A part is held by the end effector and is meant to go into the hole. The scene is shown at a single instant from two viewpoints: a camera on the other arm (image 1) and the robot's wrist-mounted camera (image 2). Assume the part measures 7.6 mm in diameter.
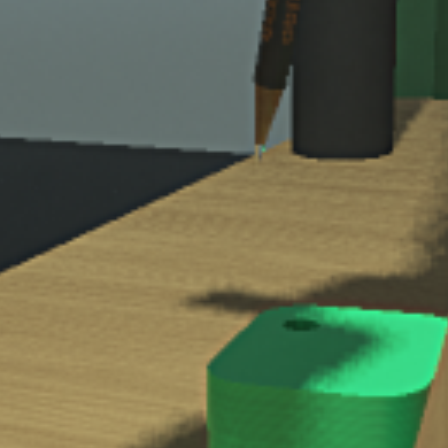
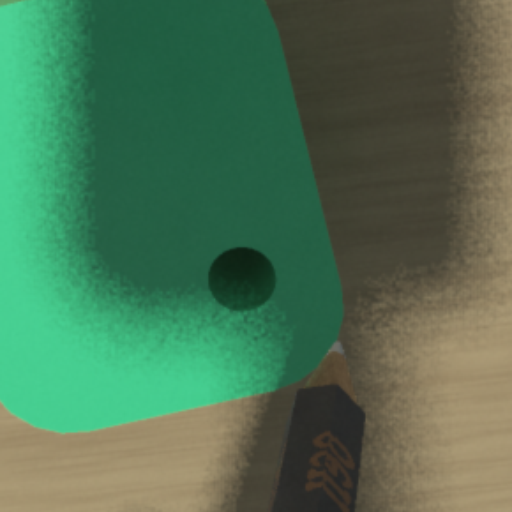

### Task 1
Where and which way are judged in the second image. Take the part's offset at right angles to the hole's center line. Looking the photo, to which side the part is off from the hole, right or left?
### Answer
Right

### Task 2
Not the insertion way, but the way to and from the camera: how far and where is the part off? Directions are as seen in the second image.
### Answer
5.9 mm too close to the camera

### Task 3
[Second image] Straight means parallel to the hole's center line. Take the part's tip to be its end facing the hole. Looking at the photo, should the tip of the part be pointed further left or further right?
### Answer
It should be pointed further left.
